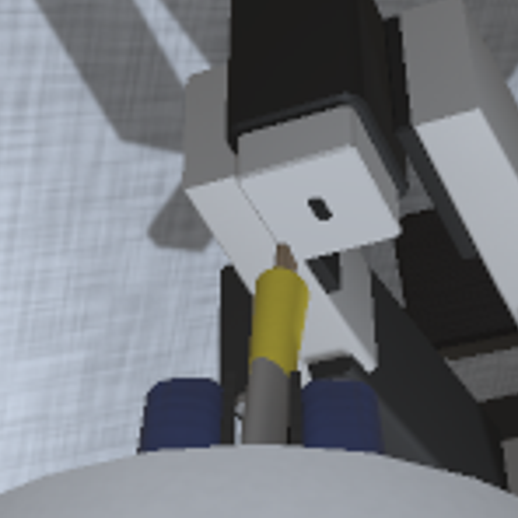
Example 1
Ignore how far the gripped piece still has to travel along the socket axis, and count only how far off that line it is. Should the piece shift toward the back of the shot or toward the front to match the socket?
Toward the back
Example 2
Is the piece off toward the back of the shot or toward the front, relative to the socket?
Toward the front
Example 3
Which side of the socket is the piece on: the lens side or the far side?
the lens side
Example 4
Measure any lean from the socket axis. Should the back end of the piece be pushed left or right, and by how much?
Right, 5°
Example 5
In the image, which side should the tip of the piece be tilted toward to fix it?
Left
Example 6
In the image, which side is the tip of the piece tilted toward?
Right
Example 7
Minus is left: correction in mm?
4 mm
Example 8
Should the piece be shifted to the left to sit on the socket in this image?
No
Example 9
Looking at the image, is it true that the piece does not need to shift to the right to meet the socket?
No
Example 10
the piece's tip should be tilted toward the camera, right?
yes
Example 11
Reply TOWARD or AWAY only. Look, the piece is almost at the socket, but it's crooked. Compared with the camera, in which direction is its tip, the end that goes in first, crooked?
AWAY
